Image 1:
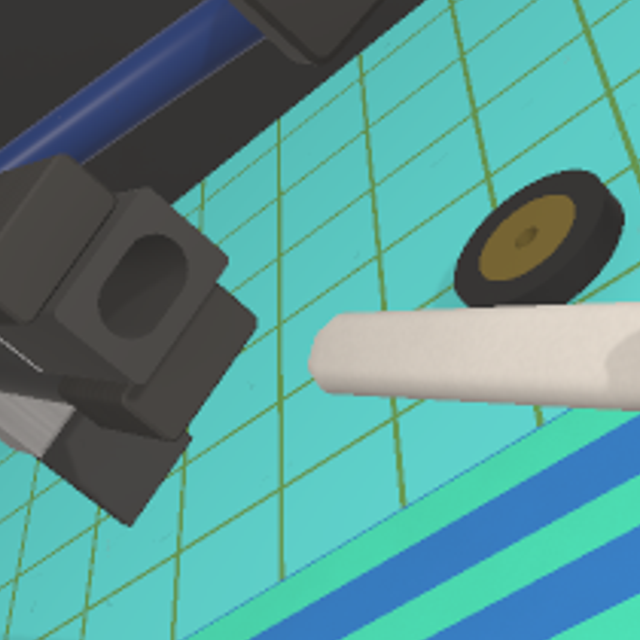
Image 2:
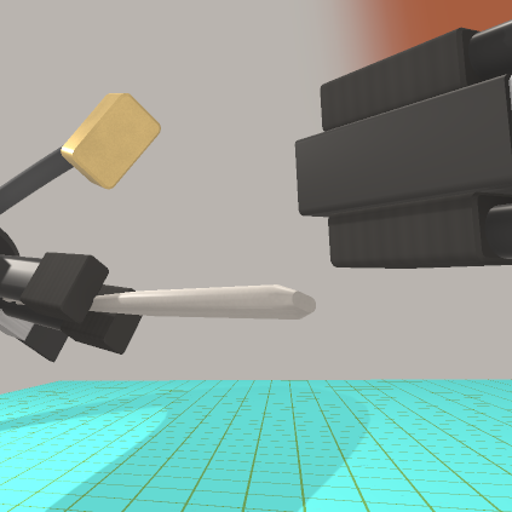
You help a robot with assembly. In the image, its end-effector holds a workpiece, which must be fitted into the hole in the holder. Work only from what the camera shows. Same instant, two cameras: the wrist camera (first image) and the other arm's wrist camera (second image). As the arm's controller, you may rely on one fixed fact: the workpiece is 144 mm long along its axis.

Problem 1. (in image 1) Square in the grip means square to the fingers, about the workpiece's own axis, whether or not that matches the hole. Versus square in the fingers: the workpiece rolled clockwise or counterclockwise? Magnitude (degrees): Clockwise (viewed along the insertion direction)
11.7° clockwise

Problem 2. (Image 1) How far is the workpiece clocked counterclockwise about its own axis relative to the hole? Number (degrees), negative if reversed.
19.8

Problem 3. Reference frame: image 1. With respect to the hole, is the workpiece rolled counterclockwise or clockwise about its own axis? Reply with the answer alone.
counterclockwise

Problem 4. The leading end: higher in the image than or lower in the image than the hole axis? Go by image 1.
lower

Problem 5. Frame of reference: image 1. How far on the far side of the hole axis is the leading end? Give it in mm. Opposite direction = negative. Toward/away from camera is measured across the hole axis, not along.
23.3

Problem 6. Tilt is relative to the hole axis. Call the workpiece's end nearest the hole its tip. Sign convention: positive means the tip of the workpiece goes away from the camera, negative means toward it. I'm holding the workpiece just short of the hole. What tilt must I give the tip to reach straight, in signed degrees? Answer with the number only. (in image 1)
2.9

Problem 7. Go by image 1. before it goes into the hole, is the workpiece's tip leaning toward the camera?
yes

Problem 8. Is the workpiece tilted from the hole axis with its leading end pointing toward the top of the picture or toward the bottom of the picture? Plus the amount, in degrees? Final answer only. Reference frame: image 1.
1.3° down

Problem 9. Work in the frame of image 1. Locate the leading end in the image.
(321, 353)

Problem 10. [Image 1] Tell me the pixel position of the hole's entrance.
(143, 286)

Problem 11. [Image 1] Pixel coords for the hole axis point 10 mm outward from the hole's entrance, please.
(176, 285)

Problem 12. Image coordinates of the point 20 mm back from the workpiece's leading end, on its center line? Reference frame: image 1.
(417, 354)

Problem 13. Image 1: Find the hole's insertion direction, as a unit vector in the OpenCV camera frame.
[-0.31, -0.11, 0.94]

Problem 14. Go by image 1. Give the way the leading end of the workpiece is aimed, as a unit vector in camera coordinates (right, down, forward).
[-0.36, -0.09, 0.93]

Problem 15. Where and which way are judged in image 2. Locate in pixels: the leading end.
(304, 302)

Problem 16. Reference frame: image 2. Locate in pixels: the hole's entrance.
(336, 180)

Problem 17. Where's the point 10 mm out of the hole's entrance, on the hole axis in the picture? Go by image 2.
(297, 188)

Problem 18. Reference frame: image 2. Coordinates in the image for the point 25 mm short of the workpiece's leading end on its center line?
(215, 302)

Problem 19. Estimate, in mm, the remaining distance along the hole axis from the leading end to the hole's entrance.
2.2 mm

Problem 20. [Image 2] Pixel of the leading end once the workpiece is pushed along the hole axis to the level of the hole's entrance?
(313, 302)

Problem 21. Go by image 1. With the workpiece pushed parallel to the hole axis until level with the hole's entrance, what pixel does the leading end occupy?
(313, 353)
